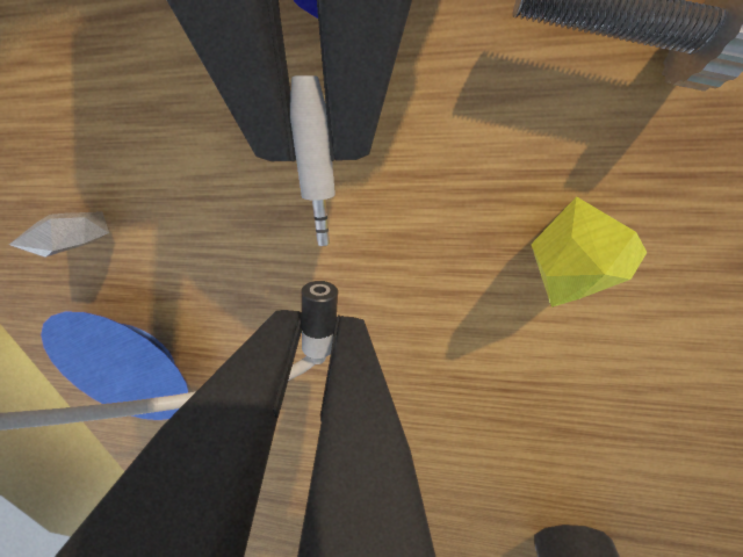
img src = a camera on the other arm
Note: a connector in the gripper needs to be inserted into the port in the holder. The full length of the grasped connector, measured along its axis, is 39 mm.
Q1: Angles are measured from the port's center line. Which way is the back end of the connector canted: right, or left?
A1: It's canted left.
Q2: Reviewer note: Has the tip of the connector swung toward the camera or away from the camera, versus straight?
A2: The tip has swung 1.8° toward the camera.
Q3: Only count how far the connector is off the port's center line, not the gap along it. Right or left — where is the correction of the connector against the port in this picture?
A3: Left
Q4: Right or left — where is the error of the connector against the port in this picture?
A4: Right
